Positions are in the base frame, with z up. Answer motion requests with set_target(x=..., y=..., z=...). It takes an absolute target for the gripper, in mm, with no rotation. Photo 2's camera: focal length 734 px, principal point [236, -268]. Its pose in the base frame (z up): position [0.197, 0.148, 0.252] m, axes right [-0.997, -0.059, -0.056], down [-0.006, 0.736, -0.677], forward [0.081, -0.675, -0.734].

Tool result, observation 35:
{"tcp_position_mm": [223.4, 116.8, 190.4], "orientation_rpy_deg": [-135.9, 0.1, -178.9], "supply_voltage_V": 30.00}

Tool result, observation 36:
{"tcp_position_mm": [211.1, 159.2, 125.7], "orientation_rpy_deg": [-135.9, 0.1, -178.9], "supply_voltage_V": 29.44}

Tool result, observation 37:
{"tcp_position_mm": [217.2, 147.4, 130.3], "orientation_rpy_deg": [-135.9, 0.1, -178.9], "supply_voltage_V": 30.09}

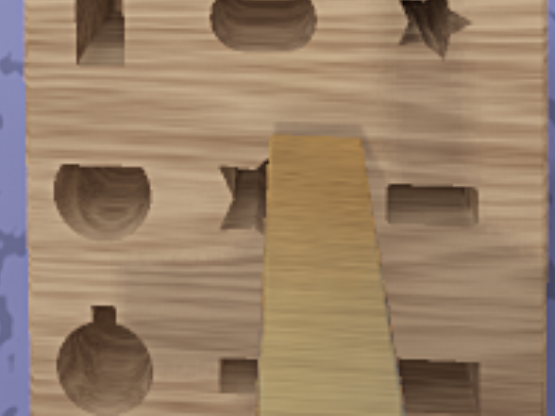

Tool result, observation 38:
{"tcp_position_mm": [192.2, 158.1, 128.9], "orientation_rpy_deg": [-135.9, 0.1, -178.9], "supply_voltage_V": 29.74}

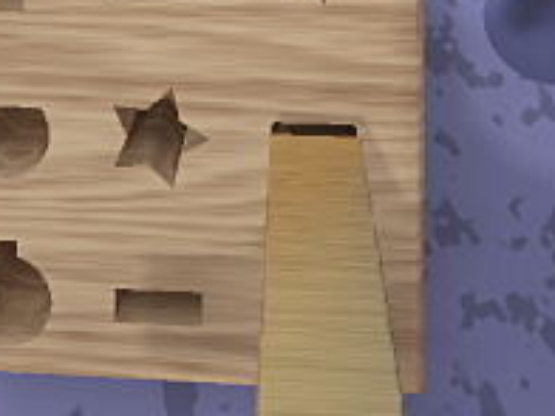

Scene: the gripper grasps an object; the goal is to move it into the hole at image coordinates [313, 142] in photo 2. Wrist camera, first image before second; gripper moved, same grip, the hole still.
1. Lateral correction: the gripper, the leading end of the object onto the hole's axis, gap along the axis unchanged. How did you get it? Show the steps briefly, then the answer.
Now at [192.2, 158.1, 128.9]
Move by [-0.2, 4.3, -4.2]
x: 192.2 - 0.2 = 192.0
y: 158.1 + 4.3 = 162.4
z: 128.9 - 4.2 = 124.7
Final answer: set_target(x=192.0, y=162.4, z=124.7)
